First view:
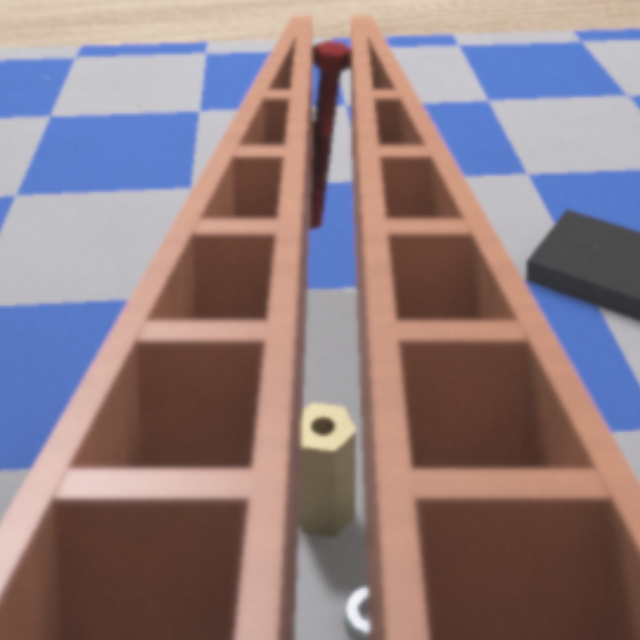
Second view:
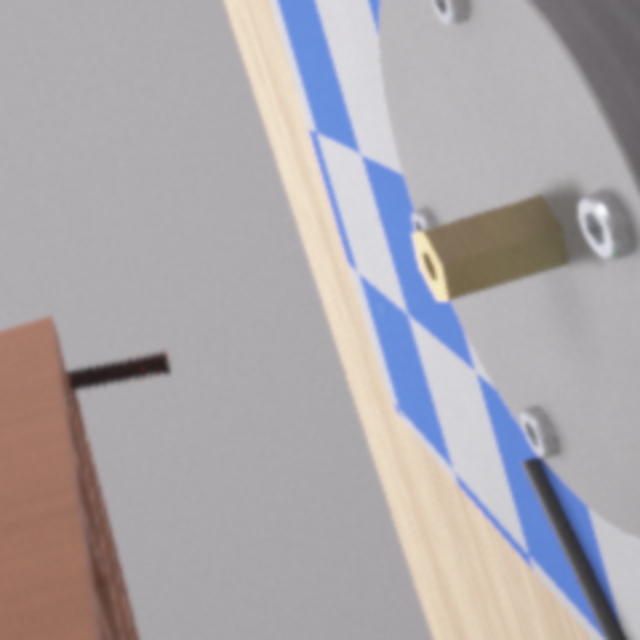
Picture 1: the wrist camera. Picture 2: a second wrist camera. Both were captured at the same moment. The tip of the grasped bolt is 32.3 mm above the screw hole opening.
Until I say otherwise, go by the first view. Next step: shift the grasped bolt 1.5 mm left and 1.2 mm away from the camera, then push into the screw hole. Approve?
Not yet. That move goes the wrong way. Tilt the grasped bolt's tail end 6.7 deg left, pivoting on its leading end. Shift the grasped bolt 1.5 mm right and 1.2 mm away from the camera. Then push it straight in.
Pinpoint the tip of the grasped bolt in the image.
(311,223)
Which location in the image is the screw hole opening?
(323,426)
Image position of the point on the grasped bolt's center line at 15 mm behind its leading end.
(324,121)
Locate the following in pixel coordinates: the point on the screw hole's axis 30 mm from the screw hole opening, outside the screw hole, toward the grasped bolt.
(322,234)
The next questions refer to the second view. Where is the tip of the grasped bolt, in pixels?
(168,362)
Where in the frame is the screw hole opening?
(429,266)
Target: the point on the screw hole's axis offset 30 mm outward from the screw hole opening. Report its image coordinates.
(182,341)
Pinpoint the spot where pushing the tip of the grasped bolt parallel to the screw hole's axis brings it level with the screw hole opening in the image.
(436,281)
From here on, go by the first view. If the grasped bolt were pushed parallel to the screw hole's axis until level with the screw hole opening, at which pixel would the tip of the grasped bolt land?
(312,432)
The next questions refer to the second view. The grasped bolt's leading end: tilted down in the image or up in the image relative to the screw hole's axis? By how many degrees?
6.0 deg down
